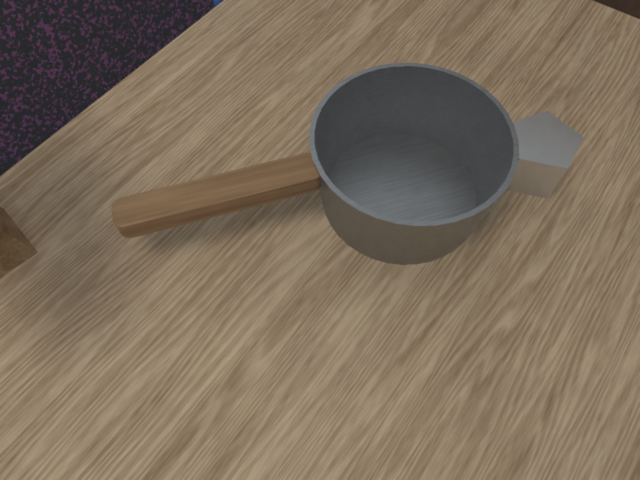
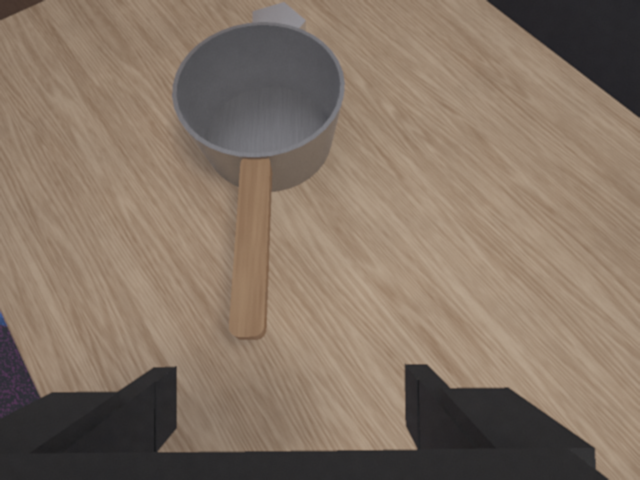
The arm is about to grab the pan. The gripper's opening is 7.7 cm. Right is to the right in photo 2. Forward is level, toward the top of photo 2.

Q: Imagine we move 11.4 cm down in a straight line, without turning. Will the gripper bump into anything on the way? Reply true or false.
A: false
